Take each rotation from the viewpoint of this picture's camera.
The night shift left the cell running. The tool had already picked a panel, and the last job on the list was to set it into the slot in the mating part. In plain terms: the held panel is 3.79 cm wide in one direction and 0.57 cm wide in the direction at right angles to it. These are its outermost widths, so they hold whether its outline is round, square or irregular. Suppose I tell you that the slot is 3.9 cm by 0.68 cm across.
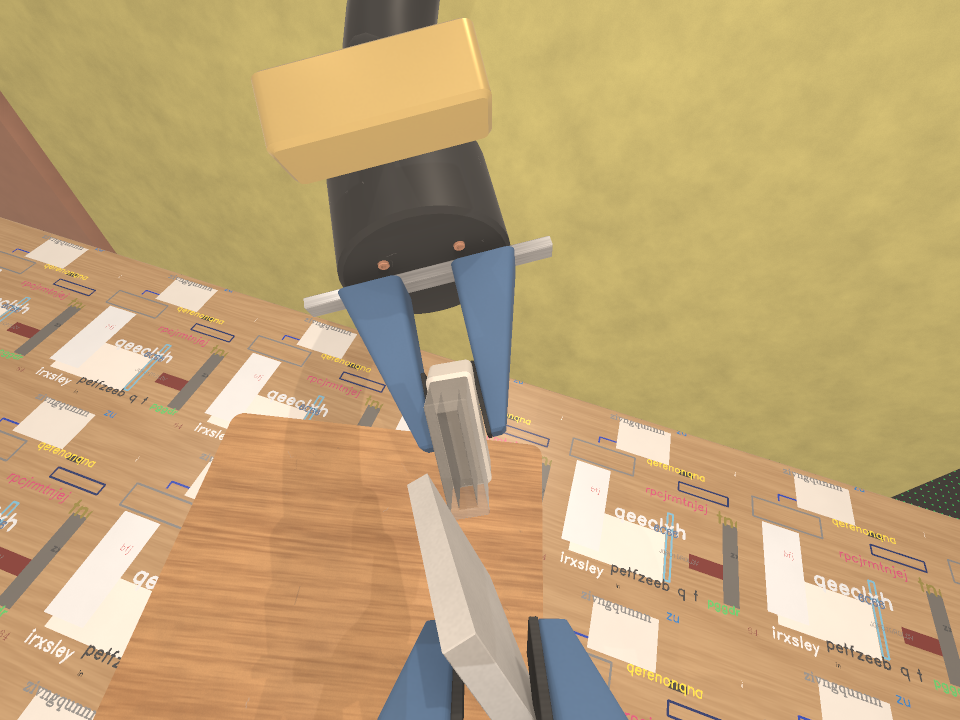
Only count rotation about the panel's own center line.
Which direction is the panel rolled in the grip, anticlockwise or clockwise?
anticlockwise
